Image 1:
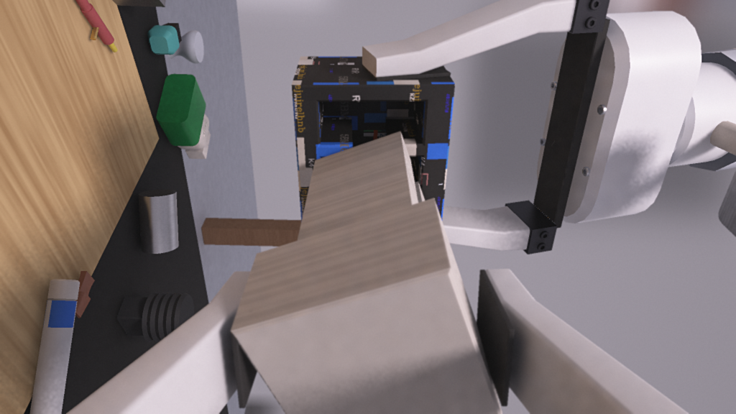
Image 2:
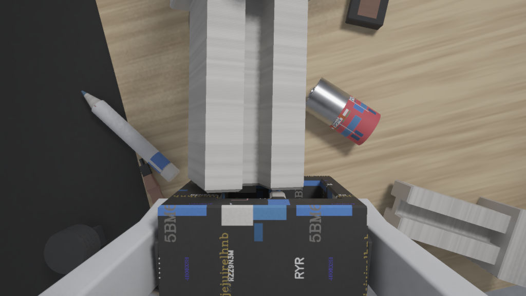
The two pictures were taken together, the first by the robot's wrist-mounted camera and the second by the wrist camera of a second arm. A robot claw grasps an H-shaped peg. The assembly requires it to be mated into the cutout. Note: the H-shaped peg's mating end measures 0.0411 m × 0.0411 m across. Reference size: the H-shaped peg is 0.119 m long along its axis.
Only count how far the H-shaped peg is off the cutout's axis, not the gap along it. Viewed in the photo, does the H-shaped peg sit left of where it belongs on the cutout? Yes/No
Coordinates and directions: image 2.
Yes
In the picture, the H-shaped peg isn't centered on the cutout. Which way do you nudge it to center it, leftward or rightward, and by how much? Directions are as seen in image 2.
Rightward, 16 mm
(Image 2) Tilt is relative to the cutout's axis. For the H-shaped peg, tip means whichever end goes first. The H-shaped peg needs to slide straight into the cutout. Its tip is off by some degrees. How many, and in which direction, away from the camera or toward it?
2 degrees, toward the camera.
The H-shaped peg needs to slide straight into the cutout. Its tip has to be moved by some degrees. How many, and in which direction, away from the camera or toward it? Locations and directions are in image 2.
2 degrees, away from the camera.
